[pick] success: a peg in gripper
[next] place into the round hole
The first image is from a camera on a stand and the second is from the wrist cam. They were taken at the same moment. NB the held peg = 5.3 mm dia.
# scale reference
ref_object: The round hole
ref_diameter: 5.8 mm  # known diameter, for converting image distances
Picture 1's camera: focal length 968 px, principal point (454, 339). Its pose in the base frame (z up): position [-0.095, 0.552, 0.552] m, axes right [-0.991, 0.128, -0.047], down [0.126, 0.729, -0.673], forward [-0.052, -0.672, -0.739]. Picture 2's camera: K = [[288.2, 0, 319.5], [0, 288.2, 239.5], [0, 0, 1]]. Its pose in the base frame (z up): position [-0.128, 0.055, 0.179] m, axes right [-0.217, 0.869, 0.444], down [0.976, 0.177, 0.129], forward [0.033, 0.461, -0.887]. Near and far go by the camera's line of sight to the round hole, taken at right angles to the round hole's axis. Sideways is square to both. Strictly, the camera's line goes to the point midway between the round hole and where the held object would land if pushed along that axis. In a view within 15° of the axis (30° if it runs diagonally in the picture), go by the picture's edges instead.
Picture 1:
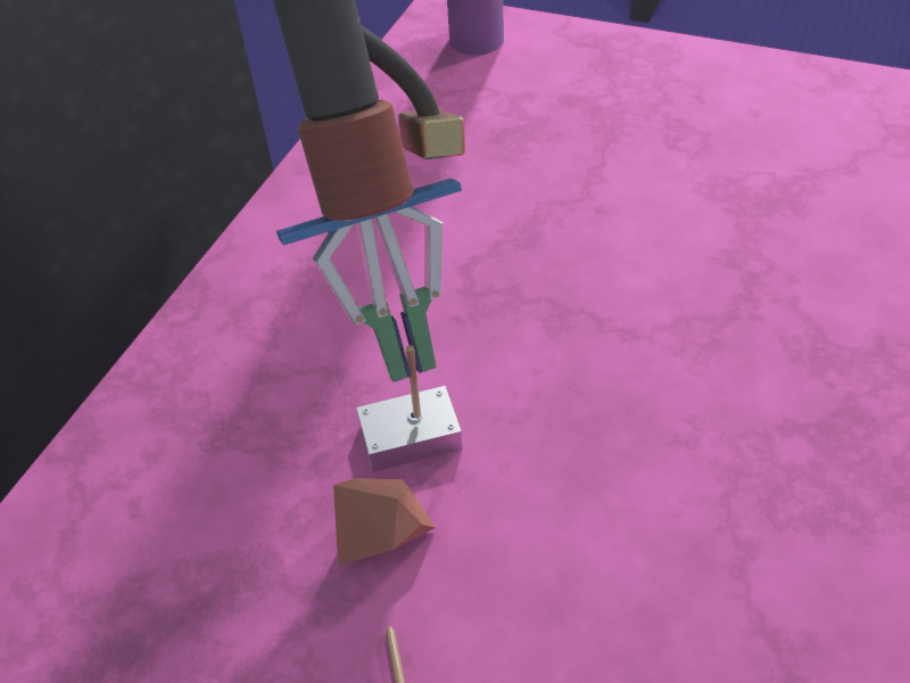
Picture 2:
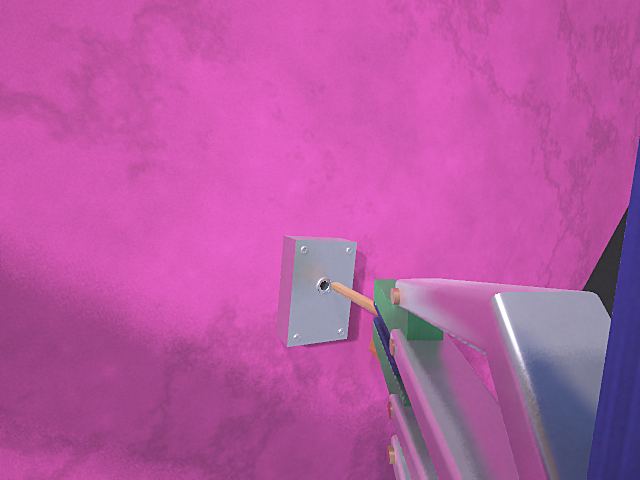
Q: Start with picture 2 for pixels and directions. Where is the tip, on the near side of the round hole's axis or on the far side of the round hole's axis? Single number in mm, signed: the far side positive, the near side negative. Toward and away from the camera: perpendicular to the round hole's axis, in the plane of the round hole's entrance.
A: +3

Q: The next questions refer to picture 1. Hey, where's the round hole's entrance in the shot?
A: (414, 414)

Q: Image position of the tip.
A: (417, 417)

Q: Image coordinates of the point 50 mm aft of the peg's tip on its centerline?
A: (412, 368)

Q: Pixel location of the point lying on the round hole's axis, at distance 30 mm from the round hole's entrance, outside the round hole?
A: (411, 386)

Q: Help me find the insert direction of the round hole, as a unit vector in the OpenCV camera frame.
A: [0.05, 0.67, 0.74]

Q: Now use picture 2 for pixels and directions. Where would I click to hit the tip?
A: (333, 284)

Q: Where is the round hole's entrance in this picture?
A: (324, 285)

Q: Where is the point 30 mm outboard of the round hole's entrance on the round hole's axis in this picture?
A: (351, 301)

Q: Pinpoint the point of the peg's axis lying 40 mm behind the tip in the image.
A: (372, 306)

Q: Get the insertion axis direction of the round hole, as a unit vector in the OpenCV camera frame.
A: [-0.44, -0.13, 0.89]

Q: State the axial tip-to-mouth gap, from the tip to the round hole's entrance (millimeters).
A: 2 mm

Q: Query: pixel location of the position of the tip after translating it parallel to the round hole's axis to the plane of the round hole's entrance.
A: (331, 283)

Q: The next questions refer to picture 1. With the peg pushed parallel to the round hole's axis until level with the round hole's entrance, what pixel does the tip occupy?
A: (417, 419)

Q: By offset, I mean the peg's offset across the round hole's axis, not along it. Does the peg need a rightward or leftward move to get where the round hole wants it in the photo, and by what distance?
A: Leftward, 2 mm

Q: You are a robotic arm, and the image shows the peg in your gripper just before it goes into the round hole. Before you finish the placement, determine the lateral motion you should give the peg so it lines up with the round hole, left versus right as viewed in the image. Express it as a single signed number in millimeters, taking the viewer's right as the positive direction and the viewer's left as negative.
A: -2 mm
